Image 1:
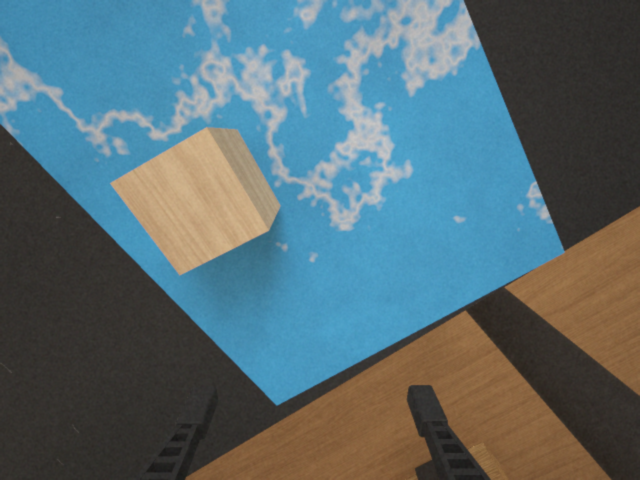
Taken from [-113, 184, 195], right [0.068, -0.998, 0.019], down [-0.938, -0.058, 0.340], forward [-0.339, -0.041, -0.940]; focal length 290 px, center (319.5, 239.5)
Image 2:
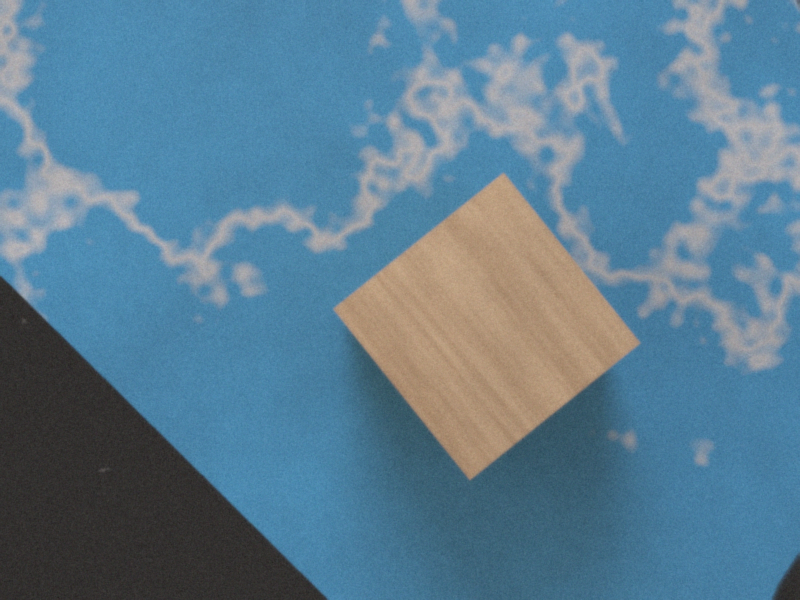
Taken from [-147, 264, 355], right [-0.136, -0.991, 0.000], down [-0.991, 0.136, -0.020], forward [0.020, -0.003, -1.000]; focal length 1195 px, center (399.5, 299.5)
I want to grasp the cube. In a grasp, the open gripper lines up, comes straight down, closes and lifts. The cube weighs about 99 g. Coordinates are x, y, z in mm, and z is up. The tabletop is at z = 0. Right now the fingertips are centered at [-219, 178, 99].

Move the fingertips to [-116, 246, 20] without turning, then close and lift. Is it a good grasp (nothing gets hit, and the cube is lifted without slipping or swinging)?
No.

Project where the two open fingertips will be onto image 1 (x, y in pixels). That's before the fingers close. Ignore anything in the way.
[129, 132] and [278, 134]
